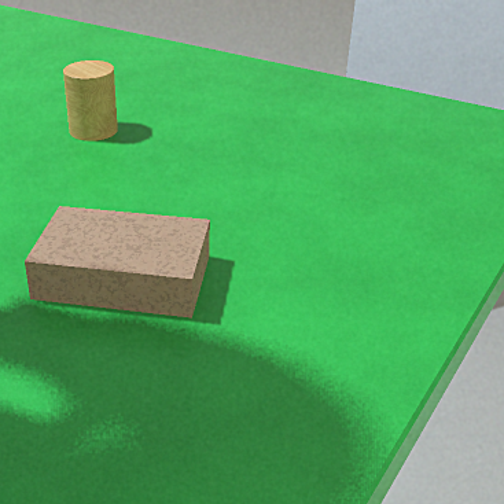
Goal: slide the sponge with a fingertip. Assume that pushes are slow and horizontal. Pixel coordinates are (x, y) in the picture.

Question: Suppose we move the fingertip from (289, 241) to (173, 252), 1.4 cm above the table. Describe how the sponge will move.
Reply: It slides along with almost no turn.
